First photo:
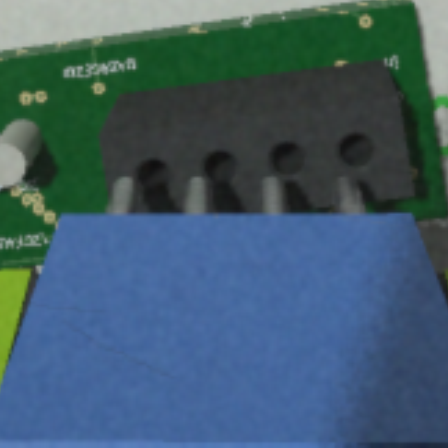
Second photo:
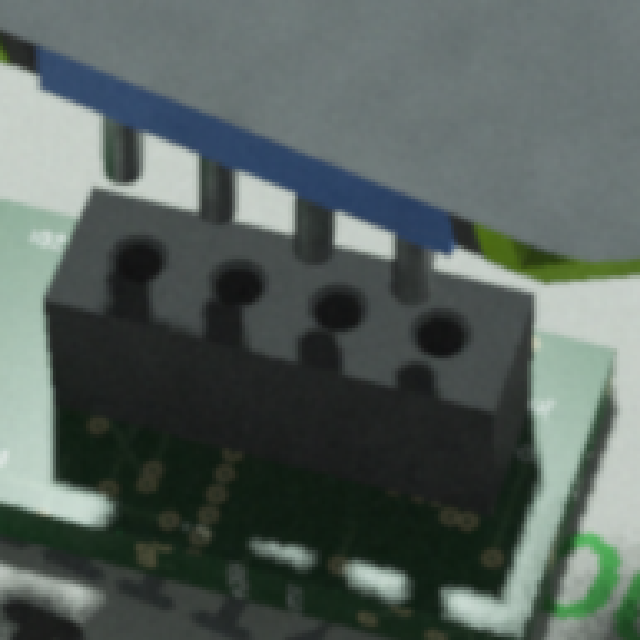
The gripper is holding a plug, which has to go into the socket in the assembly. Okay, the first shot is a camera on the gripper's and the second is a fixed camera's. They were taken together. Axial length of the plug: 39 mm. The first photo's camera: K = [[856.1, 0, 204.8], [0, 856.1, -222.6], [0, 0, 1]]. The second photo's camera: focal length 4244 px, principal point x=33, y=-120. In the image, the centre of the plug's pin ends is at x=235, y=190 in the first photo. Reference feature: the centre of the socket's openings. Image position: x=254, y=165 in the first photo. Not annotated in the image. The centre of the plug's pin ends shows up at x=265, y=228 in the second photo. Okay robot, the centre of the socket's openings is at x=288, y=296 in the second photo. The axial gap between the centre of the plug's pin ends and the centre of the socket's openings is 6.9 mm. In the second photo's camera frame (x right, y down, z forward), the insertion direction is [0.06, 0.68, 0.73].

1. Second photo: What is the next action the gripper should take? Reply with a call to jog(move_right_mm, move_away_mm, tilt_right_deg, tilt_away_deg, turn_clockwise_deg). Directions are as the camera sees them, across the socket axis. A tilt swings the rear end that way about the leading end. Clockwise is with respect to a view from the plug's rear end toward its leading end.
jog(1.6, -1.1, -2, 4, -8)
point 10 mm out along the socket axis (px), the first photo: x=251, y=207
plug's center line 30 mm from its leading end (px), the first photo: x=238, y=400
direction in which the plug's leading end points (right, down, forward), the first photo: [0.03, -0.04, 1.00]
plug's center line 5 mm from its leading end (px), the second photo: x=266, y=189
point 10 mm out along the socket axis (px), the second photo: x=286, y=213
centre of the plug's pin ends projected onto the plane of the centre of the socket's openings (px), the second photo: x=267, y=284
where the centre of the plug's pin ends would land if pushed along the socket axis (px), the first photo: x=237, y=162
